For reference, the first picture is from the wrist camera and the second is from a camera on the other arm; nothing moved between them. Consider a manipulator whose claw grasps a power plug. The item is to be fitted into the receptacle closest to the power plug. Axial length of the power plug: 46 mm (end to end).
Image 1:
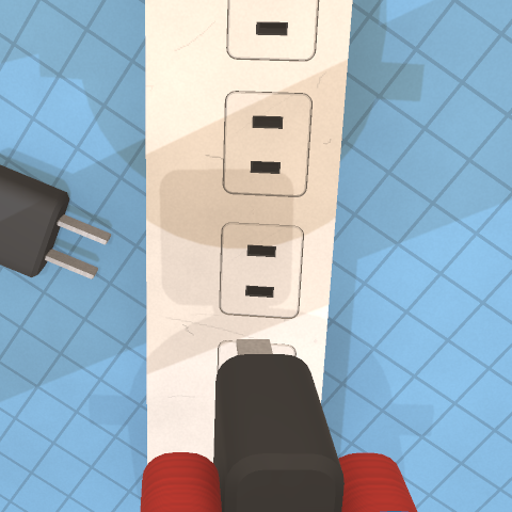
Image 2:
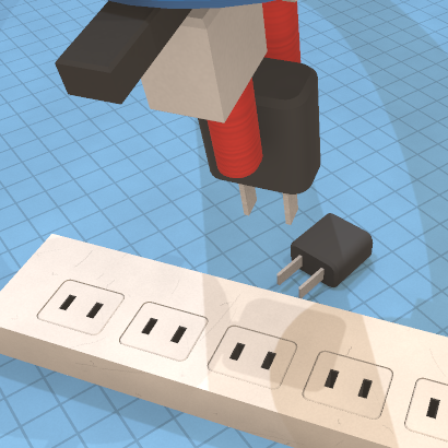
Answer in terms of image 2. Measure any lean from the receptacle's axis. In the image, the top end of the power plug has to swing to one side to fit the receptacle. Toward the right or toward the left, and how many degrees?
Toward the right, 3.9°
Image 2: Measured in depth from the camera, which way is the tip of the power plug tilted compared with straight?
Away from the camera
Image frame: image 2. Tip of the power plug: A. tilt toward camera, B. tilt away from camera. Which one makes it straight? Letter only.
A
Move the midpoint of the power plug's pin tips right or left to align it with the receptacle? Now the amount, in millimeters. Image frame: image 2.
9.1 mm left
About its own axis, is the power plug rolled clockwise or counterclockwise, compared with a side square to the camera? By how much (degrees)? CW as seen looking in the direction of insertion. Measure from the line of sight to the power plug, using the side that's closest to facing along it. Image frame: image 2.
26.2° clockwise
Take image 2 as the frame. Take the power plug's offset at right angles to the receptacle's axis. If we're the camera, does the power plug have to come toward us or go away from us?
away from us
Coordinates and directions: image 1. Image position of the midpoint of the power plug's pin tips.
(251, 370)
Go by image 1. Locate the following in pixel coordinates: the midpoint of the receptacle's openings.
(260, 271)
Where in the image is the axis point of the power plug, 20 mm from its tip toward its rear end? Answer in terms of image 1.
(262, 433)
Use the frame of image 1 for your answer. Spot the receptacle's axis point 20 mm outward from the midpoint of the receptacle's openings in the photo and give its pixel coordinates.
(258, 301)
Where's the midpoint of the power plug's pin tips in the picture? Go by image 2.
(271, 212)
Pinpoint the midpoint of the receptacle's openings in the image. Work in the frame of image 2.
(252, 355)
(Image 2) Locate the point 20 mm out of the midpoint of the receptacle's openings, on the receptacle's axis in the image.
(249, 322)
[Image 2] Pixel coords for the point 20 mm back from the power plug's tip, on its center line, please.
(264, 159)
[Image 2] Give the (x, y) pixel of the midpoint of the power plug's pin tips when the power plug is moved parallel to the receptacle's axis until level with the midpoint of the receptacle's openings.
(277, 363)
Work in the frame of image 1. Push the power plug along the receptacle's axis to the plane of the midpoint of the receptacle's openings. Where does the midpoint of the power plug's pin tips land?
(262, 239)
